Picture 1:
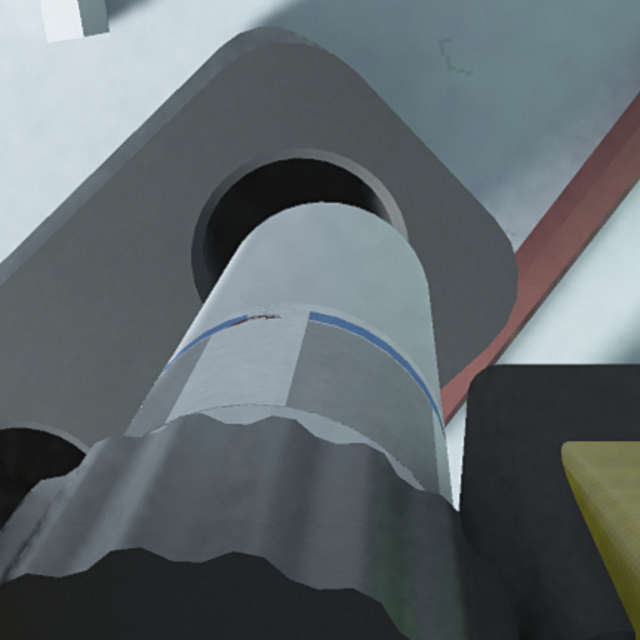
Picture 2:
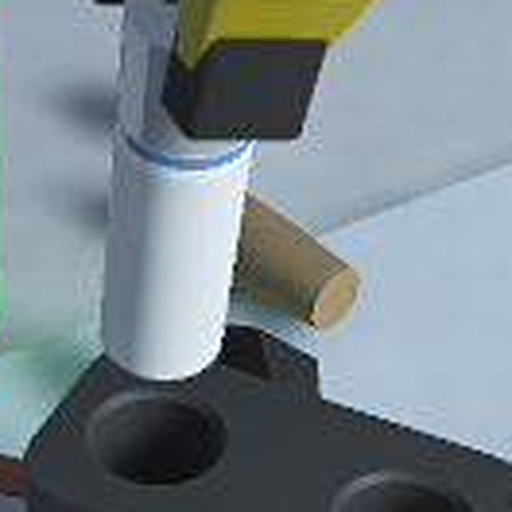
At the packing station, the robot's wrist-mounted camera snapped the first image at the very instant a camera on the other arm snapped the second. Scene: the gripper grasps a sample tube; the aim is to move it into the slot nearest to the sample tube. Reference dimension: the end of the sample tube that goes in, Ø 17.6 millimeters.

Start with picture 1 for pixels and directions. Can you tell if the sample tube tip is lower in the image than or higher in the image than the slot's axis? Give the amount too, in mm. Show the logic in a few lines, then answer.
Tip at [325, 302], slot at [300, 256]
Gap along the axis ≈ 17.9 mm
Pushed straight in, it lands at [312, 260]
Its miss has a component of 3.4 px down in the image
Scale that way ≈ 9.89 px/mm
Offset = 3.4 / 9.89 = 0.3 mm
=> Lower, 0.3 mm
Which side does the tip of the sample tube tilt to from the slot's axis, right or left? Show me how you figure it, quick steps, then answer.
Tip at [325, 302]
50 mm back along its center line: [273, 537]
If it were straight, that would be at [403, 541]
The difference has a component of 130.1 px left
At about 20.54 px/mm, that's 130.1 / 20.54 = 6.3 mm
Its tail end leans asin(6.3 / 50) = 7° that way, so its tip points right
=> Right
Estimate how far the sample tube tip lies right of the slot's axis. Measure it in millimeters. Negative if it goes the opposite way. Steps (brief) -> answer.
Tip at [325, 302], slot at [300, 256]
Gap along the axis ≈ 17.9 mm
Pushed straight in, it lands at [312, 260]
Its miss has a component of 11.9 px right
Scale that way ≈ 10.09 px/mm
Offset = 11.9 / 10.09 = 1.2 mm
=> +1.2
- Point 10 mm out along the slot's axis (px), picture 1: [306, 278]
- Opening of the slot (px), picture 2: [155, 435]
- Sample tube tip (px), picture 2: [159, 338]
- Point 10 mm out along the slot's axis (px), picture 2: [158, 385]
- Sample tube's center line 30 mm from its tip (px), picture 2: [178, 179]
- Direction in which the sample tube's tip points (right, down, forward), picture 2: [-0.07, 0.61, 0.79]
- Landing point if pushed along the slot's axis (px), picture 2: [155, 430]
